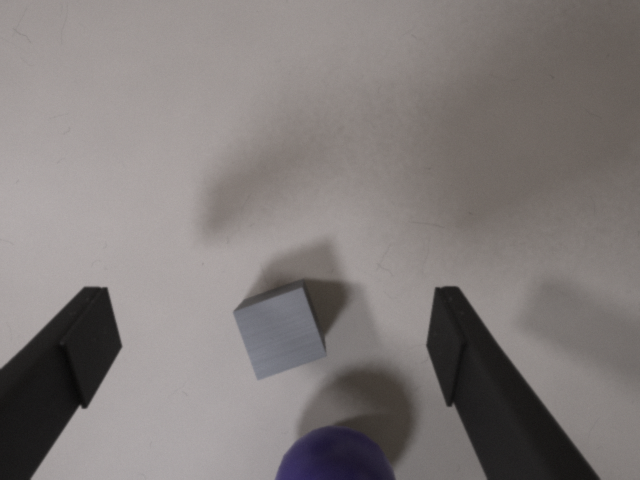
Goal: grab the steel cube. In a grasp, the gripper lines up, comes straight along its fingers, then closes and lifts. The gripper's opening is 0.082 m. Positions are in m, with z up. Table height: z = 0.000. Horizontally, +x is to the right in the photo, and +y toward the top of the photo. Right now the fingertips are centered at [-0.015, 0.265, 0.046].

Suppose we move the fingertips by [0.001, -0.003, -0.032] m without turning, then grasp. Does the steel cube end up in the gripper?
Yes

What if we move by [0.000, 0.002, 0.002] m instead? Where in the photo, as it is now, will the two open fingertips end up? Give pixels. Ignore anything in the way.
[113, 312] and [431, 311]
